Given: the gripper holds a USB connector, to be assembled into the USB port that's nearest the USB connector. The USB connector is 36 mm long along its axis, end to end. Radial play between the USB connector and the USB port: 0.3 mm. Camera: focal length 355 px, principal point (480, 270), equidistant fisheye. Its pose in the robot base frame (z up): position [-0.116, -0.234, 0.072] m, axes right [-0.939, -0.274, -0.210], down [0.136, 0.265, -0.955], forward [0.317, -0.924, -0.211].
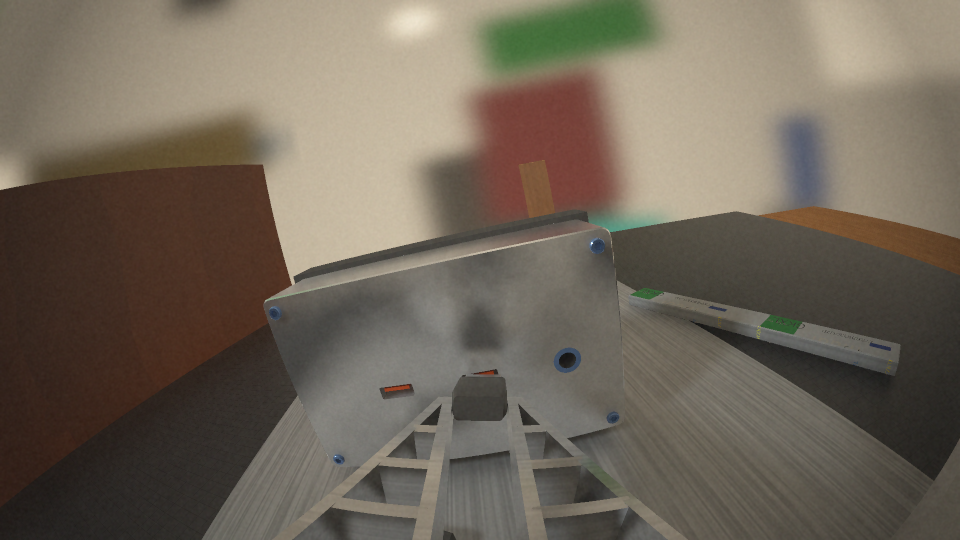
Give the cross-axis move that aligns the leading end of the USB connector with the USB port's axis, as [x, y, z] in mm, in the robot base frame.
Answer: [0.9, 0.3, 0.4]
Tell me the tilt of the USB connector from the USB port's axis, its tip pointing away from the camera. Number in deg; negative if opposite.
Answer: 19
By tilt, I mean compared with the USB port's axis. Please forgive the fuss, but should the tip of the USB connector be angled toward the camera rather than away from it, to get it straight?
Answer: Yes
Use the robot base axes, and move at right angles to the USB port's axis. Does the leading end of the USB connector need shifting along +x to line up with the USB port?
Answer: yes
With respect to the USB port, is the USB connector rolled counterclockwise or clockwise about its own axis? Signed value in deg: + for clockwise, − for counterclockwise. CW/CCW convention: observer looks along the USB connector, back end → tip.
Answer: 12
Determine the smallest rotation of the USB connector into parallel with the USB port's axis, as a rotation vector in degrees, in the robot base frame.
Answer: [-18, -5, -1]
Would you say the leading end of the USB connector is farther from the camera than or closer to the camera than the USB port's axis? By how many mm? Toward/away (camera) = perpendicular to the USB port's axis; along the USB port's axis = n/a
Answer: 0 mm
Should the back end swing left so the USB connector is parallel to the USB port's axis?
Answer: no
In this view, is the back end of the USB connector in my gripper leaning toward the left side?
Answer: Yes
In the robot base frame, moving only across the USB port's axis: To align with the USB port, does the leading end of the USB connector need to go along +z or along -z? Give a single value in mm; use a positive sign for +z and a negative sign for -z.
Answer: 0
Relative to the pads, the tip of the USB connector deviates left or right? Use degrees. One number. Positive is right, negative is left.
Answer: 3
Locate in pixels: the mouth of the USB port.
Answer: (480, 378)
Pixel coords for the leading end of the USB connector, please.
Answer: (483, 380)
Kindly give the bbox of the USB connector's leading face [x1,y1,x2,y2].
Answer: [466, 373, 501, 387]
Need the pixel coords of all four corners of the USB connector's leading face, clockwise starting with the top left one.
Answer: (466, 373), (501, 374), (500, 387), (466, 386)
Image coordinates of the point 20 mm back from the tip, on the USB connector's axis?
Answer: (481, 394)
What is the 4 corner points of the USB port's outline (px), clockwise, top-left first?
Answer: (461, 375), (497, 368), (500, 381), (464, 387)
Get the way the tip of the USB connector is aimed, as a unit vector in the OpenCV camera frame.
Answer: [0.04, 0.11, 0.99]
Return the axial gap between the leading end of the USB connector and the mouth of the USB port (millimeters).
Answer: 1
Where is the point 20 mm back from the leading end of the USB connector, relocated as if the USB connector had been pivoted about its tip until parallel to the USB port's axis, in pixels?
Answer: (484, 414)
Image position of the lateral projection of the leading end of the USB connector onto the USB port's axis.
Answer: (480, 380)
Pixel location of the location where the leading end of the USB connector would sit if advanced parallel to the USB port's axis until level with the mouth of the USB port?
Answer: (483, 379)
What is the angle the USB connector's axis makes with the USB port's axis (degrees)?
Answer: 19
